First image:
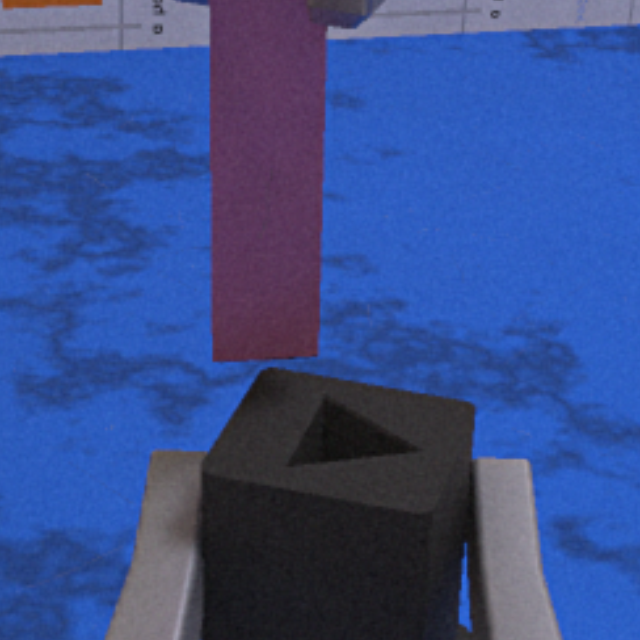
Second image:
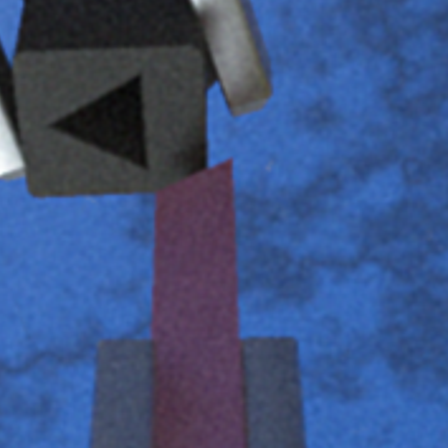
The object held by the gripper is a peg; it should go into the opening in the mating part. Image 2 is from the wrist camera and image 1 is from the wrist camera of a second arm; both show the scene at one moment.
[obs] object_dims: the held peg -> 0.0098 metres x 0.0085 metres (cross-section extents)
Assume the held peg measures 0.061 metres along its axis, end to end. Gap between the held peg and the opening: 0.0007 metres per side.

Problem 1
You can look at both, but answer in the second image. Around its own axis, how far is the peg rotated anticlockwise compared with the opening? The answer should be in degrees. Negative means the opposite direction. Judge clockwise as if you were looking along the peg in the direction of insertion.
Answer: -5
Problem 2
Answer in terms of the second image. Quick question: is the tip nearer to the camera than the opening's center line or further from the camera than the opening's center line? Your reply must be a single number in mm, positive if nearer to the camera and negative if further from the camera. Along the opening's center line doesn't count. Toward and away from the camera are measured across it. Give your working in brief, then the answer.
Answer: The second image: tip at [205, 191], opening at [112, 123]
The first image: tip at [262, 347], opening at [342, 436]
Let g be the gap along the axis, d the offset away from the second image's camera, and s the offset to the right in the second image
s ≈ 10.7 mm
In the second image it looks 6.9 mm out along the axis: 0.49 g + 0.87 d - 0.05 s = 6.9
In the first image it looks 8.0 mm out along the axis: 0.84 g + 0.51 d + 0.18 s = 8.0
Solving: g = 3.1 mm, d = 6.8 mm
So: -6.8
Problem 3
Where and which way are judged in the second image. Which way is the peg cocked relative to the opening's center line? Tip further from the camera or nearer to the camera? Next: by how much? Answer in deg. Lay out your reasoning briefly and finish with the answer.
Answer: Tip at [205, 191]
30 mm back along its center line: [207, 341]
If it were straight, that would be at [207, 345]
The difference has a component of 4.0 px nearer to the camera
At about 8.07 px/mm, that's 4.0 / 8.07 = 0.5 mm
Its back end leans asin(0.5 / 30) = 1° that way, so its tip points further from the camera
So: further, 1 degree
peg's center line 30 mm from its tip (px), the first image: [264, 45]
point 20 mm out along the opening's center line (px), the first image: [350, 237]
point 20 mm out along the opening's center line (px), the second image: [105, 216]
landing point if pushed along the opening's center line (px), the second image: [205, 177]
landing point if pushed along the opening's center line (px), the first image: [261, 375]
